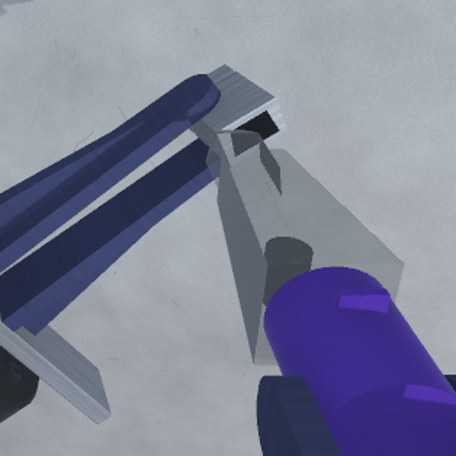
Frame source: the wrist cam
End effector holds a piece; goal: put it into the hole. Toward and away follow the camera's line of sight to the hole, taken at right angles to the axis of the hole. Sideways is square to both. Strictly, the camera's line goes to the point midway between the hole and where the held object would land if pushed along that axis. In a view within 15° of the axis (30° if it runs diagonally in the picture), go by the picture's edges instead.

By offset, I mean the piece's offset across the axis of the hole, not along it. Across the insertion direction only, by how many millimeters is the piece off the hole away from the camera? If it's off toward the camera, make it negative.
-9.5 mm
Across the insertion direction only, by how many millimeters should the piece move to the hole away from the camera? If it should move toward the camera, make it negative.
+9.5 mm
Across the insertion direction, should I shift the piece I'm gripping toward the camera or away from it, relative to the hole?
I should shift it away from the camera.
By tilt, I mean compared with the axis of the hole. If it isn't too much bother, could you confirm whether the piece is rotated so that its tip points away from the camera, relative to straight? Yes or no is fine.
Yes
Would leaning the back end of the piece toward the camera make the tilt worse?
Yes
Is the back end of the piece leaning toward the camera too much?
Yes
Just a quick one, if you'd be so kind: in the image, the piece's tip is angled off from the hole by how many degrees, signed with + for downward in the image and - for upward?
-10°
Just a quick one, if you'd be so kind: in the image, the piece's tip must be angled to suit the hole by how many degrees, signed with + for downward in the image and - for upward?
+10°
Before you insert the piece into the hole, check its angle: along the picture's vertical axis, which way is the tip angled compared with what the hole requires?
Up
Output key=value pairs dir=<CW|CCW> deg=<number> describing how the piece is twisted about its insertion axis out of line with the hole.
dir=CW deg=26
